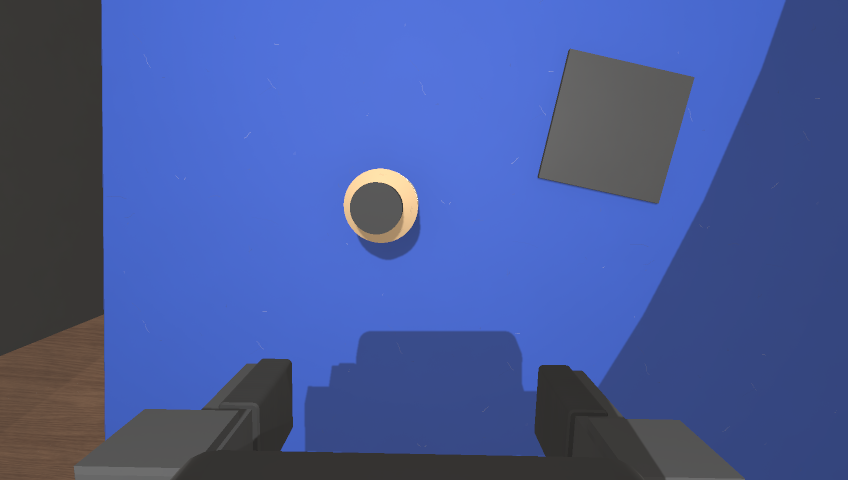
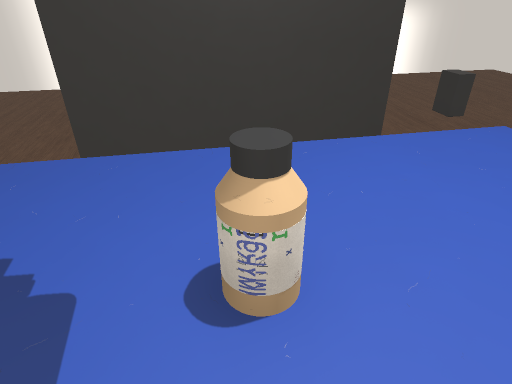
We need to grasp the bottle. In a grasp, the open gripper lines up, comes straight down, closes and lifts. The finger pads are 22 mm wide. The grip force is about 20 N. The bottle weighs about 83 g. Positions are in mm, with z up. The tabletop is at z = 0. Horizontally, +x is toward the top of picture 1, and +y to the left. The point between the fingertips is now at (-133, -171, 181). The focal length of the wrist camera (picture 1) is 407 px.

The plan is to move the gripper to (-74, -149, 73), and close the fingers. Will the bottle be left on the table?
No.

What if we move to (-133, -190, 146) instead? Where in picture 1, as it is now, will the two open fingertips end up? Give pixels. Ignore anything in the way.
(364, 351) and (556, 356)

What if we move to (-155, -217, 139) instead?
(428, 393) and (610, 397)

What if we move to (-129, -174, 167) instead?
(311, 363) and (531, 368)
